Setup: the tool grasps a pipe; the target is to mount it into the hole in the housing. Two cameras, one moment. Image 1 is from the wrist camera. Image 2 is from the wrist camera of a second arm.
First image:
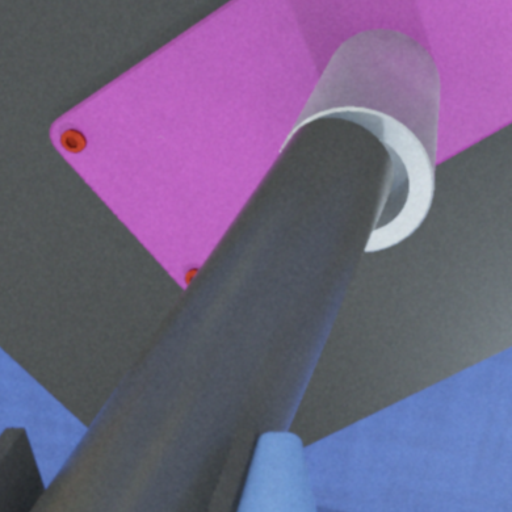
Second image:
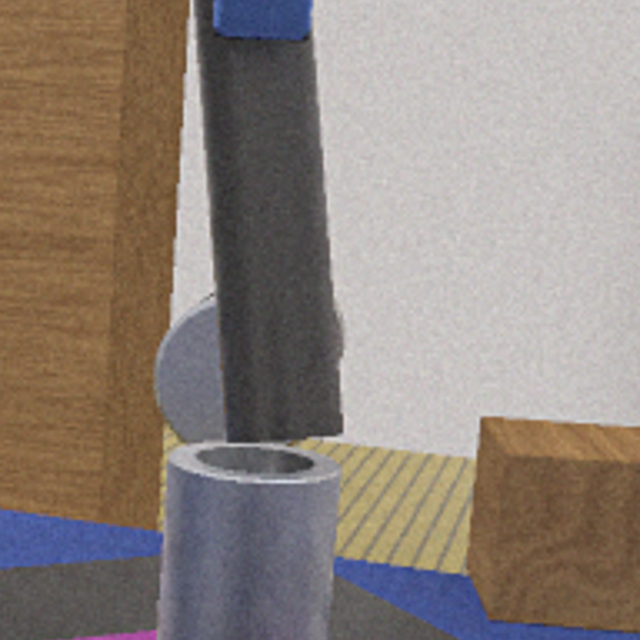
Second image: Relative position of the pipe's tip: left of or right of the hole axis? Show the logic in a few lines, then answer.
Tip at (284, 438), hole at (254, 459)
Gap along the axis ≈ 3.0 mm
Pushed straight in, it lands at (283, 459)
Its miss has a component of 28.6 px right
Scale that way ≈ 7.23 px/mm
Offset = 28.6 / 7.23 = 4.0 mm
Answer: right
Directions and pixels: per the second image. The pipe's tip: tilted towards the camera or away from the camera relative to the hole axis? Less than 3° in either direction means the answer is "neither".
towards
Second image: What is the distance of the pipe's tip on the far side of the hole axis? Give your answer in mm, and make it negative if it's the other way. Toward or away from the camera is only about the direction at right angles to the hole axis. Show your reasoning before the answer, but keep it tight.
The second image: tip at (284, 438), hole at (254, 459)
The first image: tip at (339, 167), hole at (354, 184)
Let g be the gap along the axis, d the offset away from the second image's camera, and s the offset to the right in the second image
s ≈ 4.0 mm
In the second image it looks 3.3 mm out along the axis: 0.98 g + 0.22 d = 3.3
In the first image it looks -2.8 mm across the axis (right is positive): -0.95 d - 0.3 s = -2.8
Solving: g = 3.0 mm, d = 1.7 mm
Answer: 1.7
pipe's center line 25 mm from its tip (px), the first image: (280, 274)
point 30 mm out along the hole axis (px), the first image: (324, 288)
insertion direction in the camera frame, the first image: [0.00, -0.46, 0.89]
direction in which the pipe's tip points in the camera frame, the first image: [0.16, -0.58, 0.80]
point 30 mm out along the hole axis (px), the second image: (270, 243)
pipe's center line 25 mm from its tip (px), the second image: (271, 259)
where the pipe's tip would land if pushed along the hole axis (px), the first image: (342, 159)
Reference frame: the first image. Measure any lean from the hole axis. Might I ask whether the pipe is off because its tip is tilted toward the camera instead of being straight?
Yes
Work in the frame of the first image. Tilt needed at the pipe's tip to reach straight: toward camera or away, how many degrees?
Away, 11°
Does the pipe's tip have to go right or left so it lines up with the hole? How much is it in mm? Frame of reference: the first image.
2.9 mm right
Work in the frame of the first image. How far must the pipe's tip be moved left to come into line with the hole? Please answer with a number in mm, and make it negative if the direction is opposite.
-2.9
